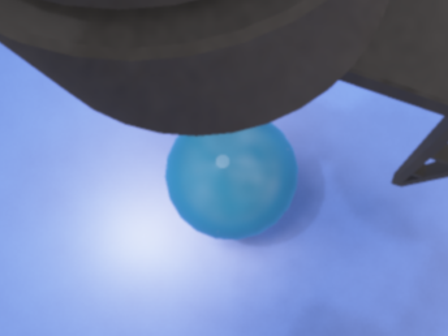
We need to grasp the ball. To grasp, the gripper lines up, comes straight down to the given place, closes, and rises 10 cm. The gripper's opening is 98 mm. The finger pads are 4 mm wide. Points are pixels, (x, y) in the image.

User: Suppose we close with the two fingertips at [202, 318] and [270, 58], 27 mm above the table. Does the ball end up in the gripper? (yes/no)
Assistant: yes
